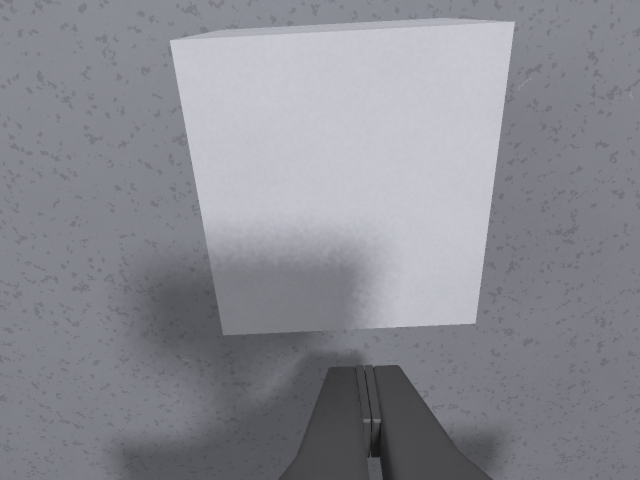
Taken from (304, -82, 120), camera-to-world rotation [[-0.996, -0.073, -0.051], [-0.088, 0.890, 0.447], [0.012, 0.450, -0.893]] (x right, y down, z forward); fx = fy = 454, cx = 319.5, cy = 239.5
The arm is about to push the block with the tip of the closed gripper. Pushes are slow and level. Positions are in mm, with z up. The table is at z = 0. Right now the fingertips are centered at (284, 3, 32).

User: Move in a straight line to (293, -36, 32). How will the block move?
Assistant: It slides along with almost no turn.

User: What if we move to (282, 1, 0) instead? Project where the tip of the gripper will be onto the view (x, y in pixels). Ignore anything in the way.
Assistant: (360, 305)

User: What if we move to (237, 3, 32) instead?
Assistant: (538, 393)

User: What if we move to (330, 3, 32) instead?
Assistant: (185, 371)
